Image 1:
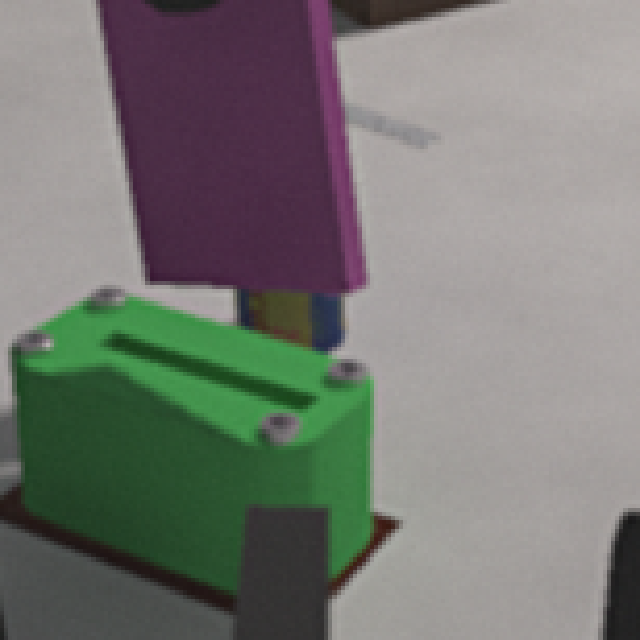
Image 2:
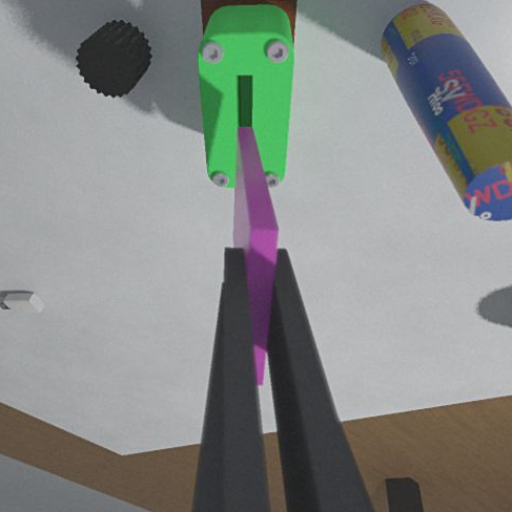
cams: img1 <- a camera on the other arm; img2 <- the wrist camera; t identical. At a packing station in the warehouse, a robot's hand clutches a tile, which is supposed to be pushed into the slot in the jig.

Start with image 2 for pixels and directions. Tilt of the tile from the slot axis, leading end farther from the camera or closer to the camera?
Farther
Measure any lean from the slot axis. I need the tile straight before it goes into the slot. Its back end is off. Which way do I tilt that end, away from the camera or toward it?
Away from the camera.
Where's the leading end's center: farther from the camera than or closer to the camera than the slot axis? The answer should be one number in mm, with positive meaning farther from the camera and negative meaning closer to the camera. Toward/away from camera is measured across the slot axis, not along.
10.3
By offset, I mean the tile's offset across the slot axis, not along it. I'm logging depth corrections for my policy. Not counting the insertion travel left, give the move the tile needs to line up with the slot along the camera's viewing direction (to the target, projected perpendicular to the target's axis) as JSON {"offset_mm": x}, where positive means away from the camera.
{"offset_mm": -10.3}
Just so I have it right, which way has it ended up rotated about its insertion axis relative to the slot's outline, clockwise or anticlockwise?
Clockwise
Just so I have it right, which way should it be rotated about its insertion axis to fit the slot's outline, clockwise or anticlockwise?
Anticlockwise
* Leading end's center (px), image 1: (253, 285)
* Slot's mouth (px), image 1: (205, 370)
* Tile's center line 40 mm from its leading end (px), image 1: (213, 38)
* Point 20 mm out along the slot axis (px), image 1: (201, 264)
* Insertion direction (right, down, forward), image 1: [-0.01, 0.89, 0.46]
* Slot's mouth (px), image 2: (244, 131)
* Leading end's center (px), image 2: (242, 185)
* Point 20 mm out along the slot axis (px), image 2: (242, 163)
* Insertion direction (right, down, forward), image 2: [0.09, -0.66, 0.75]
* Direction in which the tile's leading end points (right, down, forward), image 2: [0.00, -0.46, 0.89]
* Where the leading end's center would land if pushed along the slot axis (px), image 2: (244, 154)
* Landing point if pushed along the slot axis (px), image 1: (254, 387)
